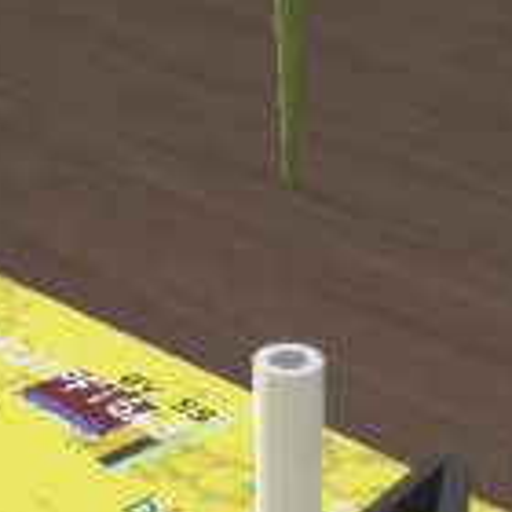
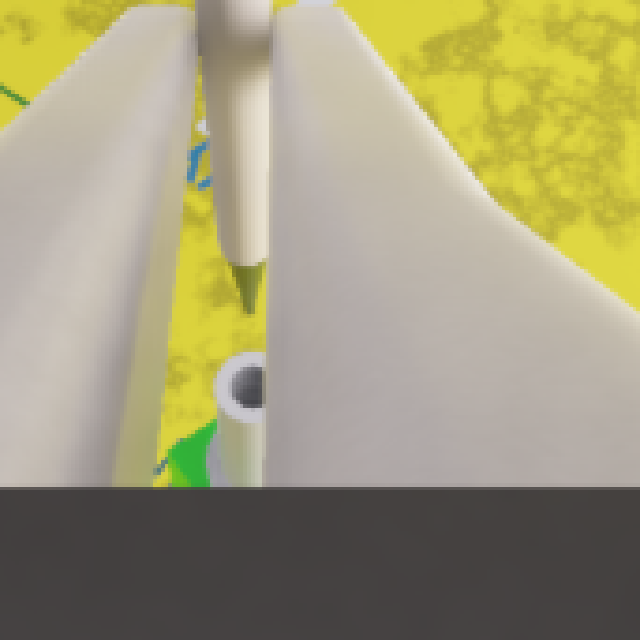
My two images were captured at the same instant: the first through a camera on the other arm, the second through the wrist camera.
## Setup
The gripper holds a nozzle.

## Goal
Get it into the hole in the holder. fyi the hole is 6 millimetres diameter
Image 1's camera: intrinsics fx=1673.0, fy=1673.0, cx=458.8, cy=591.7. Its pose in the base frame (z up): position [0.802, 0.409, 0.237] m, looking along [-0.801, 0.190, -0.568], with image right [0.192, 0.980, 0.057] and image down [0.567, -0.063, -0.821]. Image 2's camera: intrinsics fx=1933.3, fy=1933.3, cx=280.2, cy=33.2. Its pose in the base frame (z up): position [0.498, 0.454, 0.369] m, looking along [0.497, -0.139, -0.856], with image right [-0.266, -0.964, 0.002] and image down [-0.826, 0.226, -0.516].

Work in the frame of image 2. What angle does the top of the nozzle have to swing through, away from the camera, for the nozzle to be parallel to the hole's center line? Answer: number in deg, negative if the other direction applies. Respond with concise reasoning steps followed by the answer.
Bottom at (249,311)
50 mm back along its center line: (242,174)
If it were straight, that would be at (244,111)
The difference has a component of 61.1 px closer to the camera
At about 9.09 px/mm, that's 61.1 / 9.09 = 6.7 mm
Its top leans asin(6.7 / 50) = 8° that way, so its bottom points farther from the camera
Answer: 8
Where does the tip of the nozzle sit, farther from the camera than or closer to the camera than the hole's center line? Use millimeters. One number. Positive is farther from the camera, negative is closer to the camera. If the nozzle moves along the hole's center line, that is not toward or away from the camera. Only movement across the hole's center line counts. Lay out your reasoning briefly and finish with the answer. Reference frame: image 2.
Image 2: bottom at (249,311), hole at (252,387)
Image 1: bottom at (288,191), hole at (288,359)
Let g be the gap along the axis, d the offset away from image 2's camera, and s the offset to the right in image 2
s ≈ 0.0 mm
In image 2 it looks 8.9 mm out along the axis: 0.35 g + 0.94 d = 8.9
In image 1 it looks 22.3 mm out along the axis: 0.89 g - 0.45 d + 0.06 s = 22.3
Solving: g = 25.1 mm, d = 0.1 mm
Answer: 0.1
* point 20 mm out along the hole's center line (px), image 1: (288,226)
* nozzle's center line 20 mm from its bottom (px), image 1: (292,36)
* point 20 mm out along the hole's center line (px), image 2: (250,328)
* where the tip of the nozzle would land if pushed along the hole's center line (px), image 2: (252,386)
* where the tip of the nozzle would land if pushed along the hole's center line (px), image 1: (289,359)
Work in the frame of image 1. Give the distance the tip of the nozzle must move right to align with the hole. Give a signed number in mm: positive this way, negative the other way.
0.0
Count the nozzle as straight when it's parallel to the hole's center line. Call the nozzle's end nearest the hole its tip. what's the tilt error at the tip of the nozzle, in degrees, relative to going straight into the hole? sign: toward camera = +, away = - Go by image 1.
+8°
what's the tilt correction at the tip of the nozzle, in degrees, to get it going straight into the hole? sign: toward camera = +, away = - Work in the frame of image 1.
-8°
